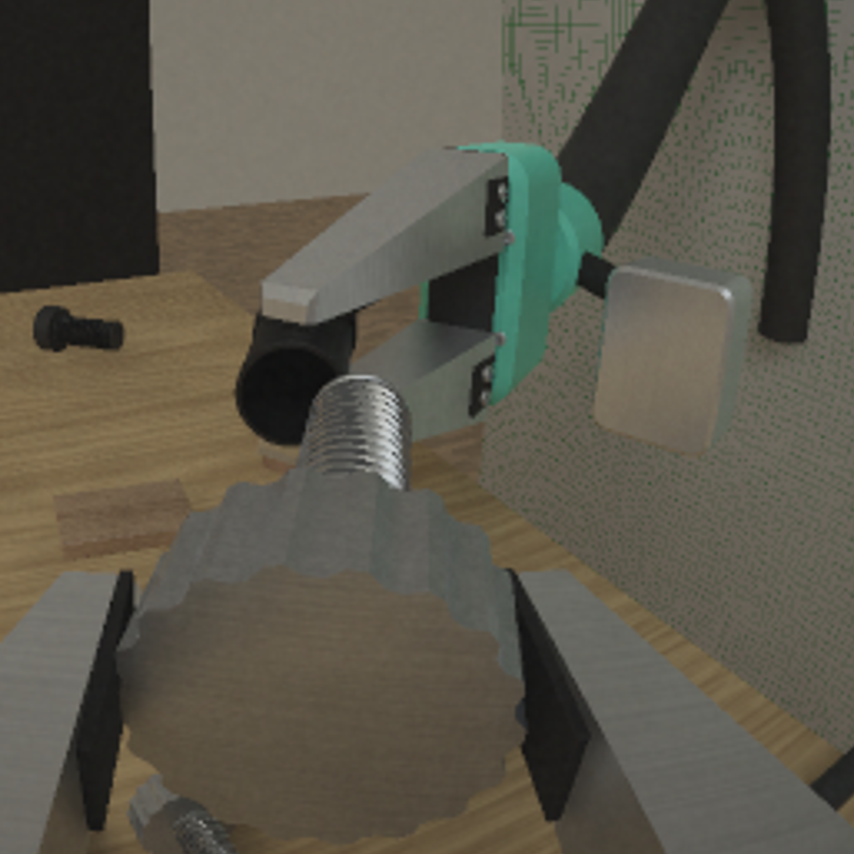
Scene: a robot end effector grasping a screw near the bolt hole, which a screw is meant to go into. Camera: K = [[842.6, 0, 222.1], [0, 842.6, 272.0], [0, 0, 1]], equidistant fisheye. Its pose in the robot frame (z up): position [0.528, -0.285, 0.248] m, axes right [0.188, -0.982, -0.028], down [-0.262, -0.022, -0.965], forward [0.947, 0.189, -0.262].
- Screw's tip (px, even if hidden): (360, 417)
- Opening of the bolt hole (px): (291, 396)
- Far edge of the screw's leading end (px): (354, 457)
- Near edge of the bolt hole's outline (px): (295, 348)
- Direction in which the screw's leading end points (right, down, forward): [0.21, -0.29, 0.93]
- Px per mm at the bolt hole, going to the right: 4.8
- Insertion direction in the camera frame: [0.16, -0.22, 0.96]
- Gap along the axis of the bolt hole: 12.6 mm
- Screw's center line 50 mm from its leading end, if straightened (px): (357, 555)
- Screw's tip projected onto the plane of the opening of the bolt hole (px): (360, 394)

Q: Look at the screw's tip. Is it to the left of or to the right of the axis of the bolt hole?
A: Right

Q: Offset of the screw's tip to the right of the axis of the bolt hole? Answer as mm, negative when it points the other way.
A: 14.3

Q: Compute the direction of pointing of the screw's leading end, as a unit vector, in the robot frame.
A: [1.00, -0.02, 0.03]

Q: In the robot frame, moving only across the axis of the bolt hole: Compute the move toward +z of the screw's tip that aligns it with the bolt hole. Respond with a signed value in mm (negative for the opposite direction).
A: -0.9

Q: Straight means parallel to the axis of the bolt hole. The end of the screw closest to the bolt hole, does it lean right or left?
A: It leans right.

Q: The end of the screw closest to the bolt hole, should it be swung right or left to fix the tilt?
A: It should be swung left.

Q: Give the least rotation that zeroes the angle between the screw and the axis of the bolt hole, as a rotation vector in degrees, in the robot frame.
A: [0, 4, 3]

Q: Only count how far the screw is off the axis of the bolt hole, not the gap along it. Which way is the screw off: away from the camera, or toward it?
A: toward

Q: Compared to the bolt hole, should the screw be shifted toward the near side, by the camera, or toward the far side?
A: Toward the far side, 2.2 mm.

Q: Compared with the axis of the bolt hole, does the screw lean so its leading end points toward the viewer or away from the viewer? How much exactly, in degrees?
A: Toward, 5°

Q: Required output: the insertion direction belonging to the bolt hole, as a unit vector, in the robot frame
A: [1.00, 0.03, -0.04]

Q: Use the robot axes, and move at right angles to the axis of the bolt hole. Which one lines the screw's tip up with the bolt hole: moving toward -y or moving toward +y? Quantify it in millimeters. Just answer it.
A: +y, 14.4 mm
